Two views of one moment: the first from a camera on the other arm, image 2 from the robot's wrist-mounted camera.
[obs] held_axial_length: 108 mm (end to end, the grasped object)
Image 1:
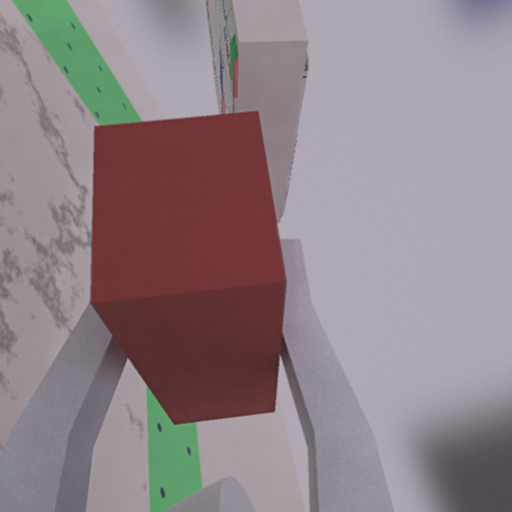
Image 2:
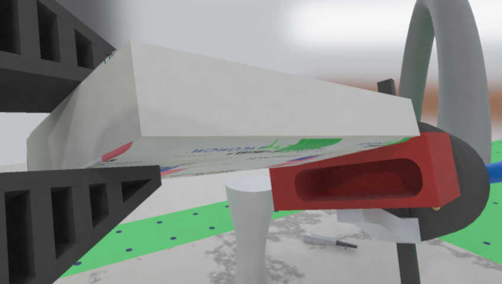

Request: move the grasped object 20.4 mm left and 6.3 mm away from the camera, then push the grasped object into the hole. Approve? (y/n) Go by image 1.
No. Twist the grasped object 4° clockwise, as seen from its rear end. Then make that move, and push it straight in.
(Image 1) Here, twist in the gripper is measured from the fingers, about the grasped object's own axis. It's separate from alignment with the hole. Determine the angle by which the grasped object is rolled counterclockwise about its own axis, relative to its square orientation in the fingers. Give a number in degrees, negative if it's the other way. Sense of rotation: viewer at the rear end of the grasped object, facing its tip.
0
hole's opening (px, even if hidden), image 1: (188, 227)
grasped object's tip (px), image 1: (263, 153)
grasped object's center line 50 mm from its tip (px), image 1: (241, 23)
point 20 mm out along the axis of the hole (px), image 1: (183, 162)
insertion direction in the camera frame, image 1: [0.13, 0.89, -0.44]
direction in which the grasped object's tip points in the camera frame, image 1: [0.13, 0.87, -0.47]
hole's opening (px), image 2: (349, 182)
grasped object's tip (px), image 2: (340, 136)
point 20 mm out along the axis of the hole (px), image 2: (327, 187)
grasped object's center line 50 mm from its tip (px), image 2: (261, 137)
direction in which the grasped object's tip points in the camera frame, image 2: [0.70, 0.00, 0.71]
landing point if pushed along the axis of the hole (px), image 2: (356, 136)
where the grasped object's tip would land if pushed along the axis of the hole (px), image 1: (271, 202)
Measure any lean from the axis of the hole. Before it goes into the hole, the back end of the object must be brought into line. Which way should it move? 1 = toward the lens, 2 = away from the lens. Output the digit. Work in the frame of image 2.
1
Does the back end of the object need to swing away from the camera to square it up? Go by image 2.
No
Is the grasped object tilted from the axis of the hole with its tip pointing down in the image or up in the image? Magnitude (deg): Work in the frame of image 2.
0°
